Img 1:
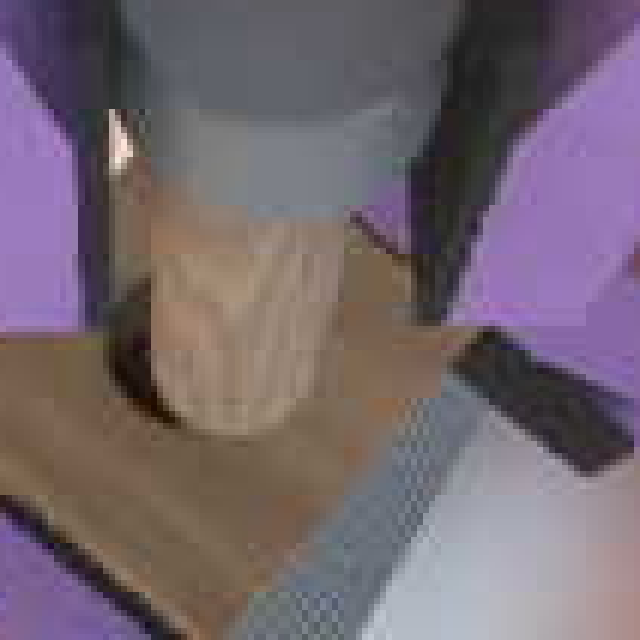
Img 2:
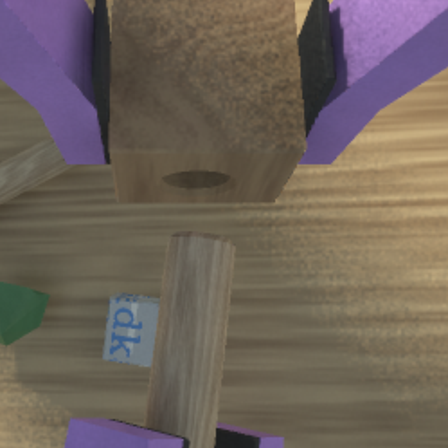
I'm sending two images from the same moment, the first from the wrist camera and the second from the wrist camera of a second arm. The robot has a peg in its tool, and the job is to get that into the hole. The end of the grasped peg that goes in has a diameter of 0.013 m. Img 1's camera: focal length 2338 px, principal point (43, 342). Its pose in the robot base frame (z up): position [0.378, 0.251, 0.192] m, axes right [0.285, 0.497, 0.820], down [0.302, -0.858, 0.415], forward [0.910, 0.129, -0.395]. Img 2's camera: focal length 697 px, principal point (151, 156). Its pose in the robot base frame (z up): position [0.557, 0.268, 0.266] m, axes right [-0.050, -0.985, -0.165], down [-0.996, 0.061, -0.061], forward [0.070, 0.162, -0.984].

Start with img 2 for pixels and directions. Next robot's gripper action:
Swing the peg's back end 8.3° right and 5.4° toward the camera, pivoting on its leading end. Shift the peg 1.0 mm left and 4.6 mm away from the camera. Then guide it straight in.
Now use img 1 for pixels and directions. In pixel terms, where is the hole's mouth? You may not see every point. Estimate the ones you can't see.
(187, 343)
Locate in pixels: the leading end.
(231, 360)
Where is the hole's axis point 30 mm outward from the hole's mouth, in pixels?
(197, 272)
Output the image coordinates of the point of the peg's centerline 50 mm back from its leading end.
(272, 81)
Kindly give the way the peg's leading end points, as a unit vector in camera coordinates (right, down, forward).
[0.03, 0.34, 0.94]
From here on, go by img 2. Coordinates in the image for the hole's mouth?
(196, 184)
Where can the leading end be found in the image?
(202, 236)
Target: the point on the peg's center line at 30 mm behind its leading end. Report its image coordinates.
(183, 400)
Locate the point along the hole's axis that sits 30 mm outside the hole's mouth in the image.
(199, 335)
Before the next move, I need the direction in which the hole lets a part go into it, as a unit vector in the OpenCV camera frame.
[0.00, -0.94, 0.35]
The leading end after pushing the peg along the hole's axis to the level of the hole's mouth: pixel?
(201, 176)
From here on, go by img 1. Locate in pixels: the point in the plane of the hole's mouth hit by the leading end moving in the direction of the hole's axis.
(225, 384)
